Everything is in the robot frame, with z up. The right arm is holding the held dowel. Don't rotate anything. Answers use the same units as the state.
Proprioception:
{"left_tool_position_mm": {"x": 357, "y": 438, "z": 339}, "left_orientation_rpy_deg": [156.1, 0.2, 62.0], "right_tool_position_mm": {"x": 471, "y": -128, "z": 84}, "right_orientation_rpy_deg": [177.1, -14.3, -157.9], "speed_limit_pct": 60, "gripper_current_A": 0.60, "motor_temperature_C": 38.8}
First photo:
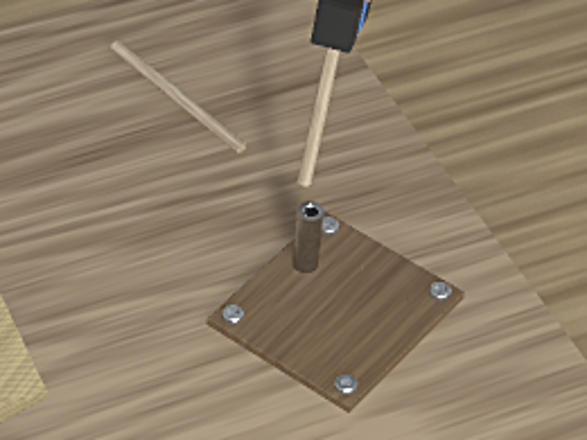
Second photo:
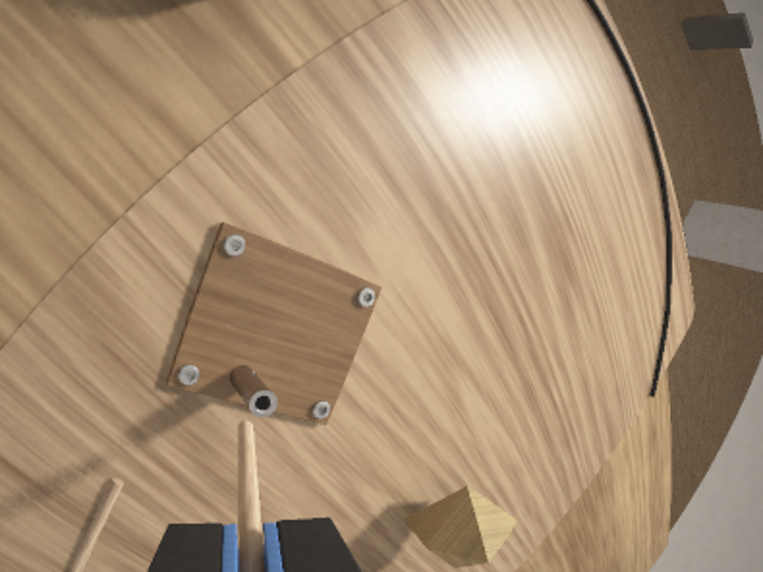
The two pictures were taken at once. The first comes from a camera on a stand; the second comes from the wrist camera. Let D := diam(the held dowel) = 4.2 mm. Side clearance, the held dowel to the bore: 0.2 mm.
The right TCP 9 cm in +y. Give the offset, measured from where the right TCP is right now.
{"x": 0, "y": 90, "z": 0}
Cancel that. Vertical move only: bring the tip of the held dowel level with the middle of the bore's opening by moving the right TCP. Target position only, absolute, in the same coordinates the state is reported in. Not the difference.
{"x": 471, "y": -128, "z": 79}
